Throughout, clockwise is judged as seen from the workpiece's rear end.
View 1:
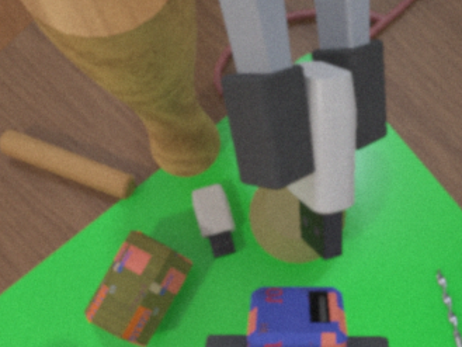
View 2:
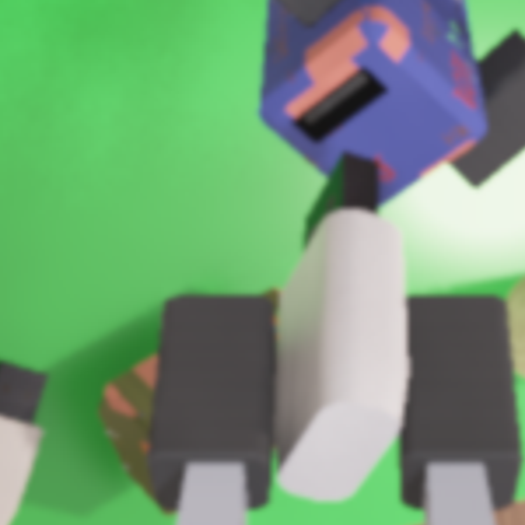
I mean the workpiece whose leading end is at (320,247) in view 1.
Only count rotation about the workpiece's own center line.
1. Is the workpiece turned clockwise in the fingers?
Yes
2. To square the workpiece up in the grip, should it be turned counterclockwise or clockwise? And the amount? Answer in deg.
Counterclockwise, 23°
